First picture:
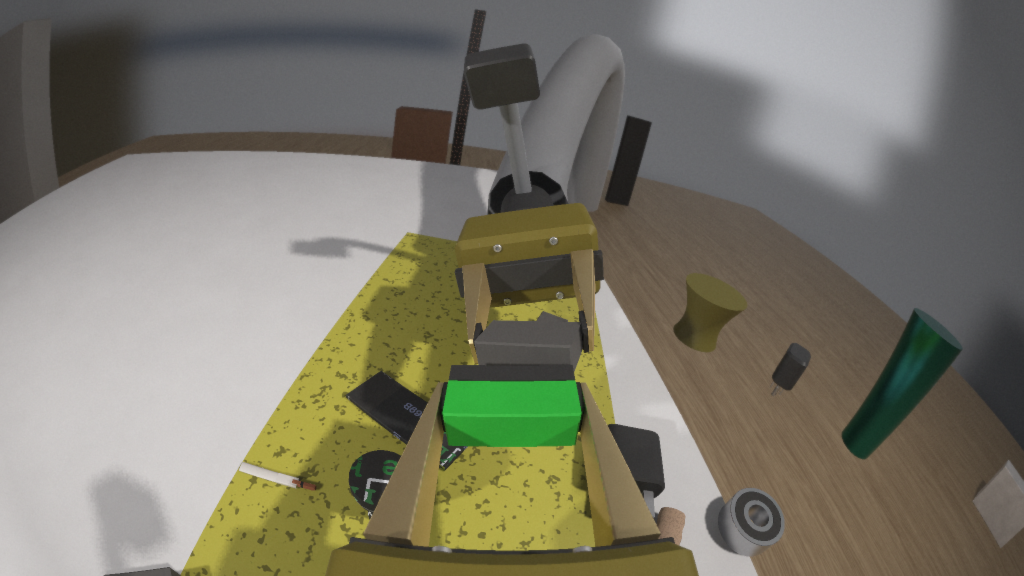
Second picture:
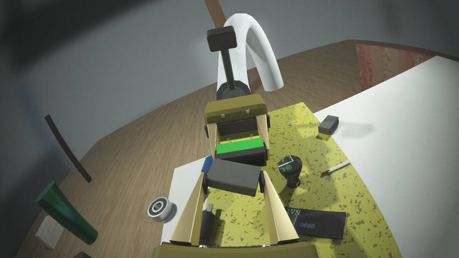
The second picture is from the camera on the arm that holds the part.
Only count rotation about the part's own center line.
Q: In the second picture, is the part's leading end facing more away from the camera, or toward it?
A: away
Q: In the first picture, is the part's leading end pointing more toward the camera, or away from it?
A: toward
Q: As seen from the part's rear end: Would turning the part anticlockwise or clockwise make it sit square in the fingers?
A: clockwise
